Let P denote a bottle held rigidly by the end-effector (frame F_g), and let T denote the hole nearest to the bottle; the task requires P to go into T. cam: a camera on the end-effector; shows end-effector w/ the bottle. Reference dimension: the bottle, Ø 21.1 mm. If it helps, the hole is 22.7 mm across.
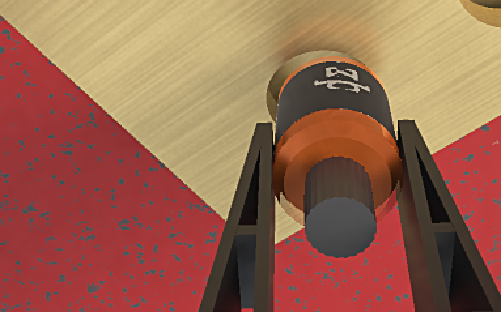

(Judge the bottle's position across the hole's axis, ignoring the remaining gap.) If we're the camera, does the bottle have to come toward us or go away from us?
away from us
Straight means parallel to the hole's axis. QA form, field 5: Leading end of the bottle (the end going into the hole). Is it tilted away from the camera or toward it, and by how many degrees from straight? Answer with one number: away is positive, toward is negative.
10°
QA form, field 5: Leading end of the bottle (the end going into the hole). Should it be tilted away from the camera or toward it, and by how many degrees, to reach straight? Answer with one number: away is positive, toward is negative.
-10°
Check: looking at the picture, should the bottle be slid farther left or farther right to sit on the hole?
Farther left
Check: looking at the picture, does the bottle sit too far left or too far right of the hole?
Too far right
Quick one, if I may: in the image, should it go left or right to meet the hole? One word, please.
left
